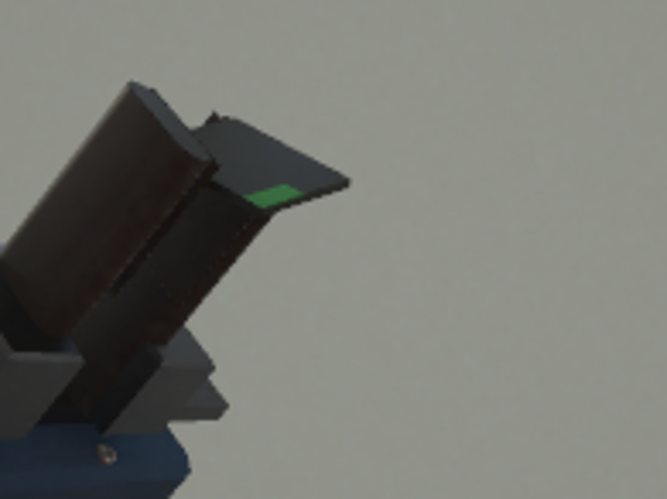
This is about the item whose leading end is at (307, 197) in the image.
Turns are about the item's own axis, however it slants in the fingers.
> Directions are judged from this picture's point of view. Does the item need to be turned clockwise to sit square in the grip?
Yes
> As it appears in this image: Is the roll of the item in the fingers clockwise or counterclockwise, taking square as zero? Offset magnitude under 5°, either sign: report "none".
Counterclockwise
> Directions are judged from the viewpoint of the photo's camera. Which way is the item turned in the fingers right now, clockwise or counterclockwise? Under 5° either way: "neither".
Counterclockwise
